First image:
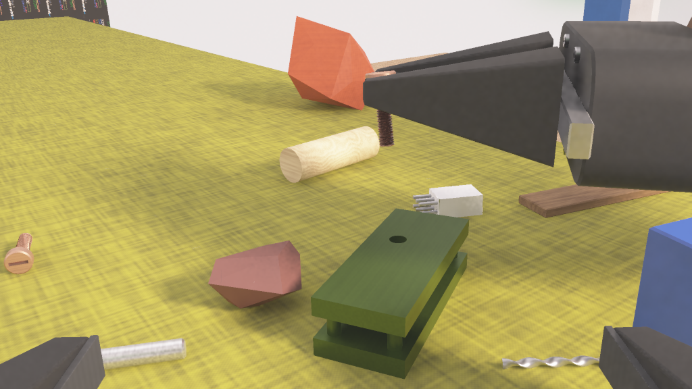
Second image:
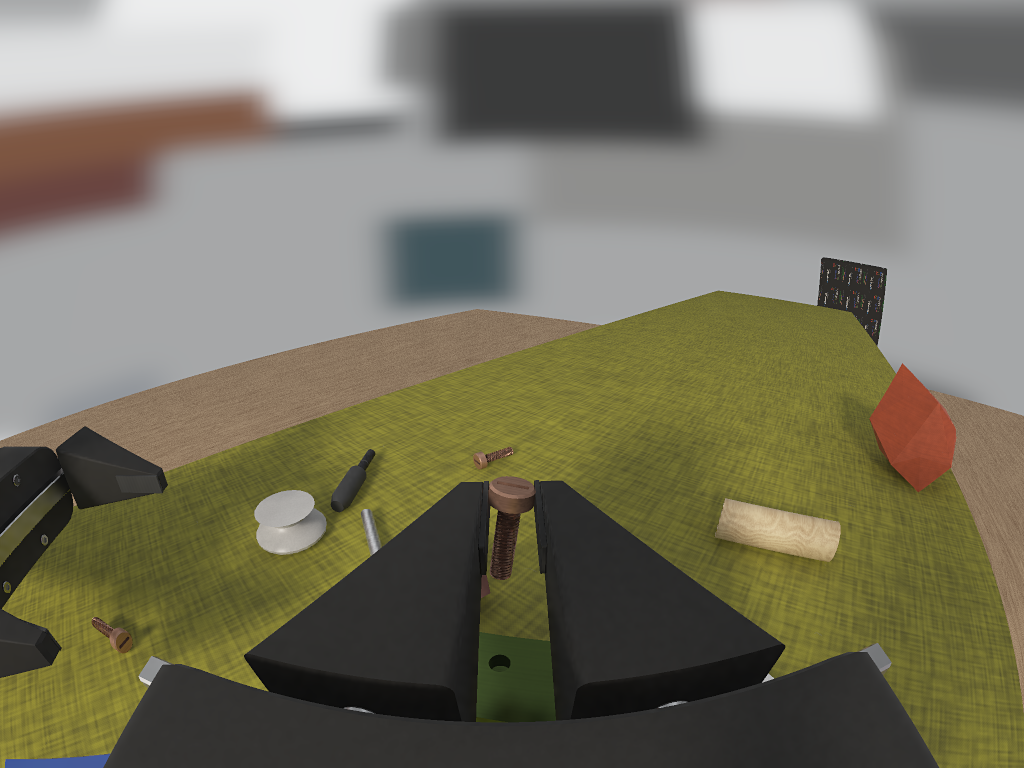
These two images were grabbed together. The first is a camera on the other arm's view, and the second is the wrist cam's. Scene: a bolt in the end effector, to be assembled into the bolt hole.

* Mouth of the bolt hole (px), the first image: (398, 239)
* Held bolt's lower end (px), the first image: (387, 145)
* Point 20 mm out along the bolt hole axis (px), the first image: (398, 192)
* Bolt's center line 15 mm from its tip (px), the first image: (383, 105)
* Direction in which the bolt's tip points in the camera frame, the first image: [0.10, 0.98, 0.20]
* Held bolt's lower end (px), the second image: (500, 573)
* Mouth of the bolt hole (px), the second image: (499, 663)
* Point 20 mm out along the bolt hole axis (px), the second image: (497, 627)
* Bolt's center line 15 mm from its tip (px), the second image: (506, 528)
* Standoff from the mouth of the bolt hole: 38.2 mm
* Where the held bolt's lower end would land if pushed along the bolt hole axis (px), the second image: (503, 651)
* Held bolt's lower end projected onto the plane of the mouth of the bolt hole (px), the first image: (387, 236)
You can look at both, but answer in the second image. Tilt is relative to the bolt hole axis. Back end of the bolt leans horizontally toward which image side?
Right
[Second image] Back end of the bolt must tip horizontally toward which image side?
Left
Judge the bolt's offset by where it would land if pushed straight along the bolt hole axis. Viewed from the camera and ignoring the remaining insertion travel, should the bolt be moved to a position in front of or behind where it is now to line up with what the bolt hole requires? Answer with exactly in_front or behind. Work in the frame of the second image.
in_front
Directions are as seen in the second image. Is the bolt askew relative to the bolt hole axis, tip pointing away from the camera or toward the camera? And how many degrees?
Toward, 6 degrees
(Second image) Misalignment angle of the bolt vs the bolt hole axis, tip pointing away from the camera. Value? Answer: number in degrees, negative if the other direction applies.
-6
